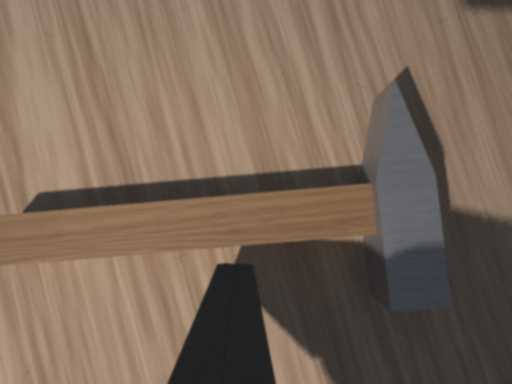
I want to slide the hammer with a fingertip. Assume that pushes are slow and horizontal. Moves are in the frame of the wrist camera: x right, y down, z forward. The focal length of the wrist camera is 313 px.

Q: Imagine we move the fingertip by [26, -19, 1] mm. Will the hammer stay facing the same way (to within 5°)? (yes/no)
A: no

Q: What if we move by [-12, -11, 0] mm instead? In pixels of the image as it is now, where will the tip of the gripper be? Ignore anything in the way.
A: [208, 247]

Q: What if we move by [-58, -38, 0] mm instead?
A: [98, 183]

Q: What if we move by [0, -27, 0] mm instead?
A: [236, 209]
